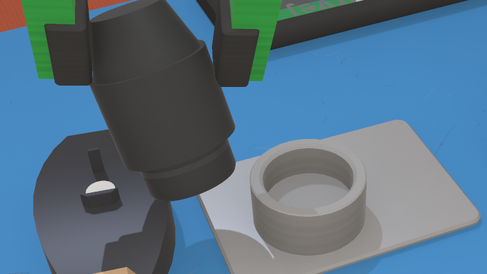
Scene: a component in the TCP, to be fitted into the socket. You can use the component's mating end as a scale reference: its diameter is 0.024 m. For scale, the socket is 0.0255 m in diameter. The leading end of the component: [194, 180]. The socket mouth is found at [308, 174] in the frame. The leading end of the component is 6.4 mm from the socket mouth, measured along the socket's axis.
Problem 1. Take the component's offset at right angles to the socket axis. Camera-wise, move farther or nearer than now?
Farther

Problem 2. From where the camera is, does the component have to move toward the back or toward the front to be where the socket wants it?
back

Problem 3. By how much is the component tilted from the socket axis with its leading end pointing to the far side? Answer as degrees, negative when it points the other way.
-20

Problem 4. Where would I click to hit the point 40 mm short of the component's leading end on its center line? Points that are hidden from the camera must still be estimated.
[137, 36]

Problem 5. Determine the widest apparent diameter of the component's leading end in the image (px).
87 px

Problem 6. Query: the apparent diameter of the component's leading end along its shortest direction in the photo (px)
29 px

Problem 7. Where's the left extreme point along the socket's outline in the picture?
[262, 178]

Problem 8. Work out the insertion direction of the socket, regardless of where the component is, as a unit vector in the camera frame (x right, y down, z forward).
[0.00, 0.75, 0.67]

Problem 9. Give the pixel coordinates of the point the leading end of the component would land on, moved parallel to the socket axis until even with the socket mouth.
[196, 197]
